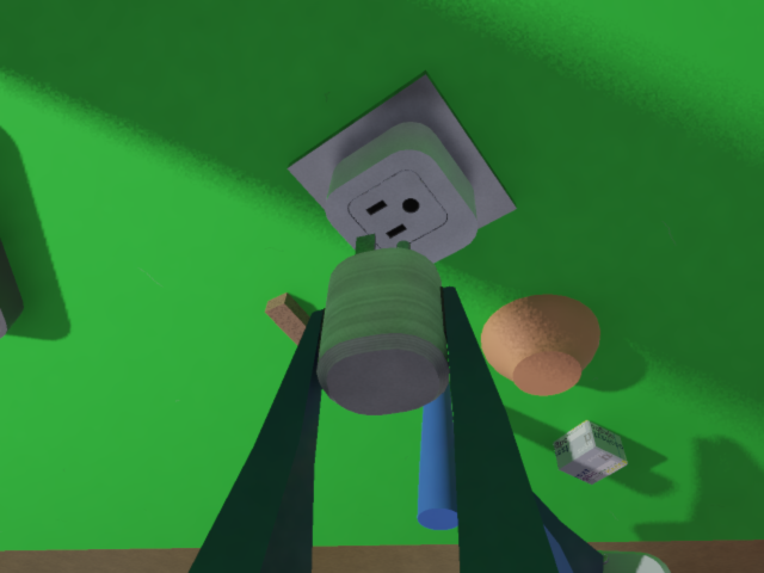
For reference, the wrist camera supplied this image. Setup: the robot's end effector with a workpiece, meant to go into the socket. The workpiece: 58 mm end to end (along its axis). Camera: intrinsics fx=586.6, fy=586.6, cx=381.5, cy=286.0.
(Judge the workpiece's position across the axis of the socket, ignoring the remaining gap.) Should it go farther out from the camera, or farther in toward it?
Farther out from the camera, 4.0 mm.
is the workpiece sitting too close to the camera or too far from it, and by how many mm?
too close to the camera, 4.0 mm
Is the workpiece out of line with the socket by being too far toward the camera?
Yes
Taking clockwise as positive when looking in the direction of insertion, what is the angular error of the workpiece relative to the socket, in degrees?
22°
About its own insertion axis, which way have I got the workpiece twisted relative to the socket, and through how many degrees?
Clockwise, through 22 degrees.
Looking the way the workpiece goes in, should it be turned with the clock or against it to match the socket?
Against it
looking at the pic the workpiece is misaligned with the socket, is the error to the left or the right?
to the left
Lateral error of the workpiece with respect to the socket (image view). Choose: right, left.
Left
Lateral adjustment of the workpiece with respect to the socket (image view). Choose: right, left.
Right
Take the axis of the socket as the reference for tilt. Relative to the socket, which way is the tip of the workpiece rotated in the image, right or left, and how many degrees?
Left, 2 degrees
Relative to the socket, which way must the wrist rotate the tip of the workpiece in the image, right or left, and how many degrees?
Right, 2 degrees
